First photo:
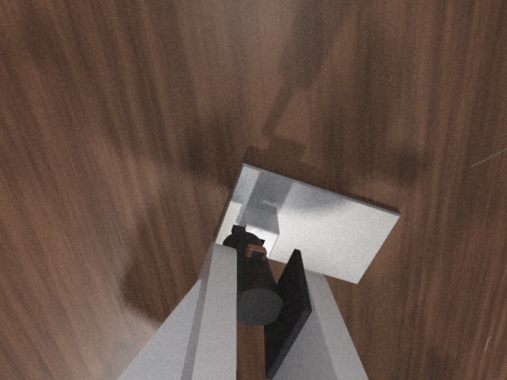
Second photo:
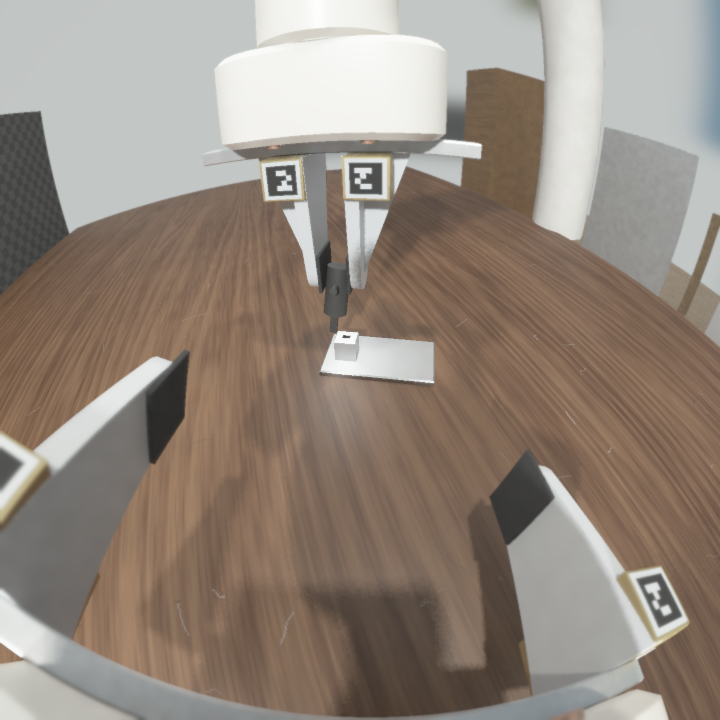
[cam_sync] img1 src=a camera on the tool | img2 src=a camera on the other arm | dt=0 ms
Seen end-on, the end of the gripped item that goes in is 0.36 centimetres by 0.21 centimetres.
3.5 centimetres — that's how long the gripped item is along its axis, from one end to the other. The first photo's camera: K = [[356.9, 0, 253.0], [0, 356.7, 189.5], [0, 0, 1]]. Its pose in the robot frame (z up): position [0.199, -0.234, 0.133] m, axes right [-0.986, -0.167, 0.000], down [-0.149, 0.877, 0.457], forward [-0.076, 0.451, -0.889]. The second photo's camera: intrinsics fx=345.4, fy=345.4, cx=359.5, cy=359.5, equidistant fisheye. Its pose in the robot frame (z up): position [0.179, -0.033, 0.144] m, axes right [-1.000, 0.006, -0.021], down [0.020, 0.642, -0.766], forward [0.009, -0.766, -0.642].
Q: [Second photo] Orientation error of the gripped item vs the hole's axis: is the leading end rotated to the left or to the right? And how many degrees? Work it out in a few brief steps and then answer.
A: Leading end at [333, 331]
30 mm back along its center line: [338, 275]
If it were straight, that would be at [329, 278]
The difference has a component of 9.8 px to the right
At about 2.18 px/mm, that's 9.8 / 2.18 = 4.5 mm
Its tail end leans asin(4.5 / 30) = 9° that way, so its leading end points to the left
=> left, 9°
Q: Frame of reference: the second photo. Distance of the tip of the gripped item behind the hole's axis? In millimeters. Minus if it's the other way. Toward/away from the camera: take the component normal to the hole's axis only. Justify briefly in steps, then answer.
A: The second photo: leading end at [333, 331], hole at [346, 336]
The first photo: leading end at [237, 228], hole at [257, 241]
Let g be the gap along the axis, d the offset away from the second photo's camera, and s the offset to the right in the second photo
s ≈ -6.4 mm
In the second photo it looks 3.0 mm out along the axis: 0.81 g + 0.59 d + 0.01 s = 3.0
In the first photo it looks -3.9 mm out along the axis: 0.58 g - 0.81 d + 0.09 s = -3.9
Solving: g = 0.5 mm, d = 4.5 mm
=> +4.5
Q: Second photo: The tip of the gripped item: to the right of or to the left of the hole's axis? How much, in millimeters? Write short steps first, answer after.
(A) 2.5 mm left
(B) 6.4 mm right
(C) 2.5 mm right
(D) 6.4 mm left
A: Leading end at [333, 331], hole at [346, 336]
Gap along the axis ≈ 0.5 mm
Pushed straight in, it lands at [333, 332]
Its miss has a component of 12.8 px to the left
Scale that way ≈ 2.01 px/mm
Offset = 12.8 / 2.01 = 6.4 mm
=> D
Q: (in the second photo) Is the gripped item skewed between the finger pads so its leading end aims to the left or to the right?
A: left
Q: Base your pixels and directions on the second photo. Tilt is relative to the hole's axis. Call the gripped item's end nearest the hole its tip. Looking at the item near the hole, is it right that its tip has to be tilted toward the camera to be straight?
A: No
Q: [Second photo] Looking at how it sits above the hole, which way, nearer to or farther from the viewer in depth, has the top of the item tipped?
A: Away from the viewer
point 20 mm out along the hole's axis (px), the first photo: [258, 287]
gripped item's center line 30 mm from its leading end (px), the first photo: [253, 293]
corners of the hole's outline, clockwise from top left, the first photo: [252, 236], [265, 240], [262, 246], [249, 243]
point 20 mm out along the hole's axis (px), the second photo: [344, 301]
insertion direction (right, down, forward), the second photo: [0.02, 0.77, 0.64]
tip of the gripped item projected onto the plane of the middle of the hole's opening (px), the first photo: [237, 227]
